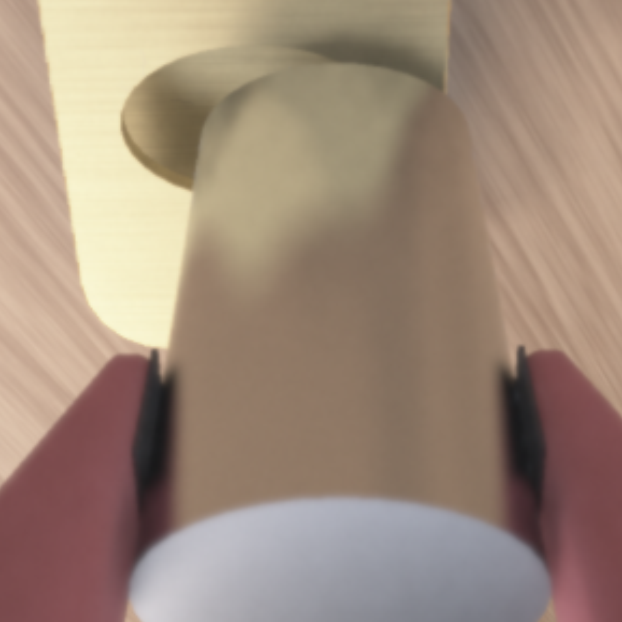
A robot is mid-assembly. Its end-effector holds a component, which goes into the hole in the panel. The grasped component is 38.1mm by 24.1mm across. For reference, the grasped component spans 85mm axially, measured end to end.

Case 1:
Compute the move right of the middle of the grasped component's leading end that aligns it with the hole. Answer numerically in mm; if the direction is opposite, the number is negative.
-11.6
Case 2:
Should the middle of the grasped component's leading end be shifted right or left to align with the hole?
left
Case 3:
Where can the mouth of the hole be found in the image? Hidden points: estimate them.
(254, 126)
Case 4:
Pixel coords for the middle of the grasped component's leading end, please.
(335, 142)
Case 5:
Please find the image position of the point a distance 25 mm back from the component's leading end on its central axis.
(336, 237)
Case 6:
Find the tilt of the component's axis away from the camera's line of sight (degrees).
28
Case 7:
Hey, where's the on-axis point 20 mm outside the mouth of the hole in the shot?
(247, 197)
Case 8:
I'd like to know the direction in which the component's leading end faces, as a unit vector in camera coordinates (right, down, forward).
[0.01, -0.61, 0.79]
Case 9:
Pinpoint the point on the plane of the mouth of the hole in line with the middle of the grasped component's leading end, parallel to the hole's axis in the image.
(335, 127)
